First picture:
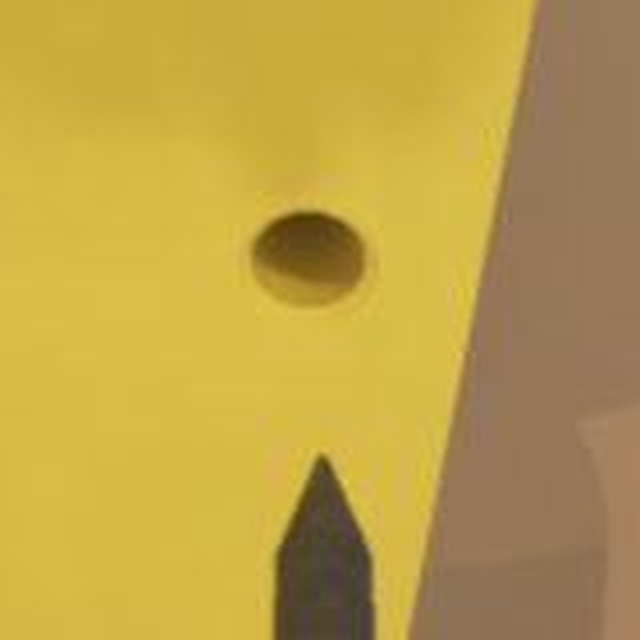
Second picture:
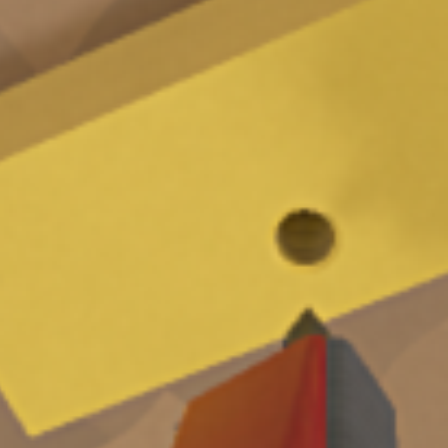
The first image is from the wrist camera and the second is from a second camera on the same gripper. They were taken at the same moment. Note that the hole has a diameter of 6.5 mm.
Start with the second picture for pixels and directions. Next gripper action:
It's lined up and straight, so push it straight in.
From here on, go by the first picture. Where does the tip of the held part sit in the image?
(322, 460)
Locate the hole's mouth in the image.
(308, 268)
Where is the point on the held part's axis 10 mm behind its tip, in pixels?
(323, 609)
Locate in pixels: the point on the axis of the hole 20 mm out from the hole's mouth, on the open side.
(309, 525)
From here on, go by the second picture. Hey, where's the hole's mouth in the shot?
(304, 240)
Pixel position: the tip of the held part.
(308, 310)
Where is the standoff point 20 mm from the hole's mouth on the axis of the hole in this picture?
(304, 325)
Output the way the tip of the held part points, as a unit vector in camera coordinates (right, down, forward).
[-0.01, -0.56, 0.83]
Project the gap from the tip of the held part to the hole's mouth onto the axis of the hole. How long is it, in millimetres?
15.4 mm
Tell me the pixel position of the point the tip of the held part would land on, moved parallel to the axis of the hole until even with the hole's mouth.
(308, 246)
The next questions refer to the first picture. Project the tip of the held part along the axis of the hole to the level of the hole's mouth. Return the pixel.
(320, 268)
